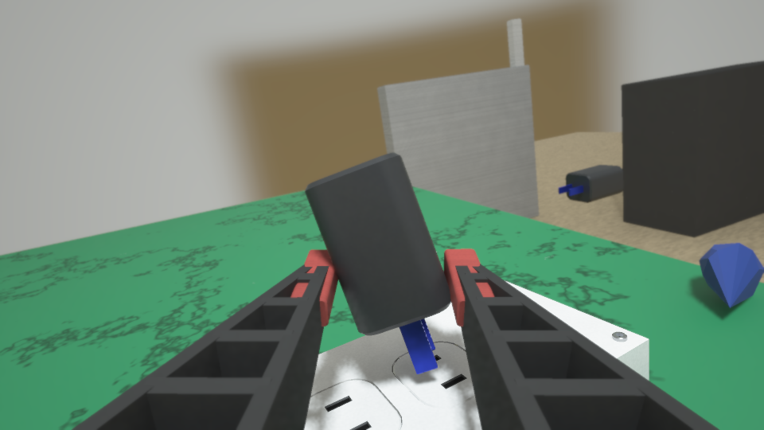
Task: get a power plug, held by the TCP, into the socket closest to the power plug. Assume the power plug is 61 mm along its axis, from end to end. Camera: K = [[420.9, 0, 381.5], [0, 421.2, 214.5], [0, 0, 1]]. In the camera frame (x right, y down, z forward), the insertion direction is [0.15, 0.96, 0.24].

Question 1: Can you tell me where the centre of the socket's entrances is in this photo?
[441, 370]

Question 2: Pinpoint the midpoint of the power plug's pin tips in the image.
[426, 361]

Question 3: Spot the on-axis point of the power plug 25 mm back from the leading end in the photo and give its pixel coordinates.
[397, 283]

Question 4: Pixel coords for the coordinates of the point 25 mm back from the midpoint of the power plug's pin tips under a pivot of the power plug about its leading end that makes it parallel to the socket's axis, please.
[415, 284]

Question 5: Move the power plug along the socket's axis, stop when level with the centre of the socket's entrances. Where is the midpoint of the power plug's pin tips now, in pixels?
[428, 372]

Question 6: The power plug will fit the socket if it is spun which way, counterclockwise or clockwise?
counterclockwise

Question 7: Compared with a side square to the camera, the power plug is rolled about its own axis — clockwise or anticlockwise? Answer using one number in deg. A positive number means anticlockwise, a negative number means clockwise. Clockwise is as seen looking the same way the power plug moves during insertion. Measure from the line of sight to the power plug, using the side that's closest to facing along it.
-7

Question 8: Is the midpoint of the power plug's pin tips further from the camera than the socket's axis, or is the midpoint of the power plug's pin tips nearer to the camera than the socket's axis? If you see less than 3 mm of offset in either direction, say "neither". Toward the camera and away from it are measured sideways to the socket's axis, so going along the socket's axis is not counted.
neither

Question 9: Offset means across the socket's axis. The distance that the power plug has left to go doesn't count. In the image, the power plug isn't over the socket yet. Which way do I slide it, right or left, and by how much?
Right, 3.8 mm

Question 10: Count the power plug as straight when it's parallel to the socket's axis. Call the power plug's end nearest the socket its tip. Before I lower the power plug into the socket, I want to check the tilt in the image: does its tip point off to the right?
Yes

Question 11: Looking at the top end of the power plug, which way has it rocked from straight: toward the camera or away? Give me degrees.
Away from the camera, 10°
